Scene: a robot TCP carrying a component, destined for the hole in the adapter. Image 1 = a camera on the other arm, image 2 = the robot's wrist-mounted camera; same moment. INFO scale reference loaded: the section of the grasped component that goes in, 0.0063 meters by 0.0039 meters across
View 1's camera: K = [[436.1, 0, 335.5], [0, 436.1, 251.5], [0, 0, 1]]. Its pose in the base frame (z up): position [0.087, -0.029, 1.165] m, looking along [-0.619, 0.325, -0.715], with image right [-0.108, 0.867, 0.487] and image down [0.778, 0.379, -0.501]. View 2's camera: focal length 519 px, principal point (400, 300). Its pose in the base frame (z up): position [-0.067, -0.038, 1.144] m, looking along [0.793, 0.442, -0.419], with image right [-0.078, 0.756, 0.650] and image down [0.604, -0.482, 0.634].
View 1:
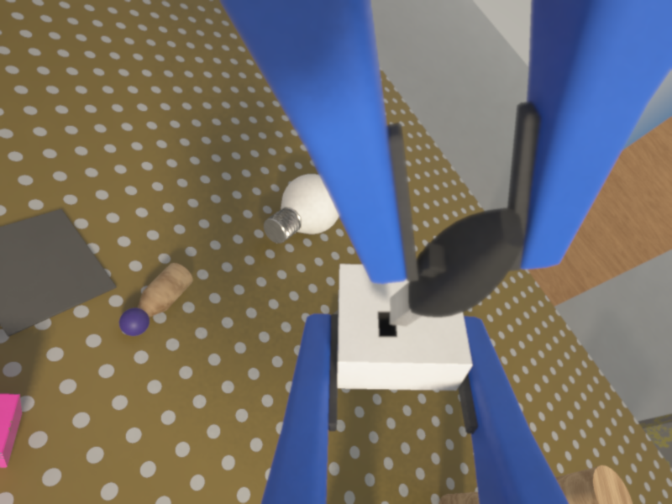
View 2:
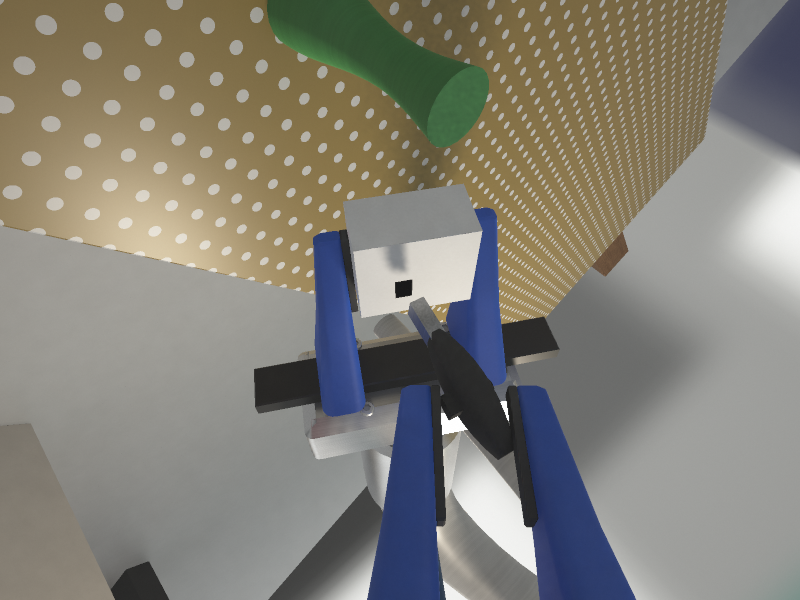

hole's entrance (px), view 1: (387, 324)
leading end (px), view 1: (397, 312)
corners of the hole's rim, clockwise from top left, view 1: (378, 311), (395, 311), (396, 336), (379, 336)
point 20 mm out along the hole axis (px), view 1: (397, 276)
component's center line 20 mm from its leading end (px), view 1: (441, 279)
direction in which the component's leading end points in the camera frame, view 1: [-0.30, 0.43, 0.85]
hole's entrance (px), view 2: (403, 289)
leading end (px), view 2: (415, 305)
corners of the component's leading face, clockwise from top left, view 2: (409, 302), (423, 296), (420, 307), (407, 313)
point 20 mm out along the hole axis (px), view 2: (421, 357)
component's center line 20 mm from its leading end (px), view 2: (457, 374)
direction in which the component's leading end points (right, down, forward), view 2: [-0.48, -0.80, 0.36]
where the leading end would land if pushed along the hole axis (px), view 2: (410, 287)
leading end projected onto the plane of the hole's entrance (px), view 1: (394, 323)
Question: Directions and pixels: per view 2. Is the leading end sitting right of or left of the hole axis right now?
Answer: right
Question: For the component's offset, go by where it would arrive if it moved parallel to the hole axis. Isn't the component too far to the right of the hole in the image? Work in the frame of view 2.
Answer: Yes
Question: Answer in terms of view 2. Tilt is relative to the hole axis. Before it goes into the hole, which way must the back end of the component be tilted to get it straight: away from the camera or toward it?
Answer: The back end must be tilted 13° toward the camera.
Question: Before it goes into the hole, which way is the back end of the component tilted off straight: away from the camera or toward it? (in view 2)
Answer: The back end is tilted 13° away from the camera.
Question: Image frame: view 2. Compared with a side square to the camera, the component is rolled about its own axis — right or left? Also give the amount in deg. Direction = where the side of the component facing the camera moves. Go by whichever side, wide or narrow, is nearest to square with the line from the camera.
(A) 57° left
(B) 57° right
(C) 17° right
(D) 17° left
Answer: C
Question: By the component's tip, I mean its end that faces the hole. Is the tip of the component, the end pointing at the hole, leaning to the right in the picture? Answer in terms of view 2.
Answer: No
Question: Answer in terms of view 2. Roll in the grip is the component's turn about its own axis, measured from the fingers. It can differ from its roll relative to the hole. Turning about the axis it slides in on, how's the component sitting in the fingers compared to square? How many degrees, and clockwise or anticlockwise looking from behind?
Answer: 5 degrees clockwise
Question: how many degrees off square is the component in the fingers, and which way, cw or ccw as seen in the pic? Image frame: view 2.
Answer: 5° cw
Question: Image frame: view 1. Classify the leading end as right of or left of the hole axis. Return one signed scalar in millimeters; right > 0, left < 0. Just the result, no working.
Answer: 1.7
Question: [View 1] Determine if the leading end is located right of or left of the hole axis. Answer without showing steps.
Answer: right
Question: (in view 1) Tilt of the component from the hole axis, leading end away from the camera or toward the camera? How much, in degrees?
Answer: away, 6°
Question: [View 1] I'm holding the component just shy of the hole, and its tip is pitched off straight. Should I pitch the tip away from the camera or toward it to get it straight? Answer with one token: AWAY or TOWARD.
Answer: TOWARD
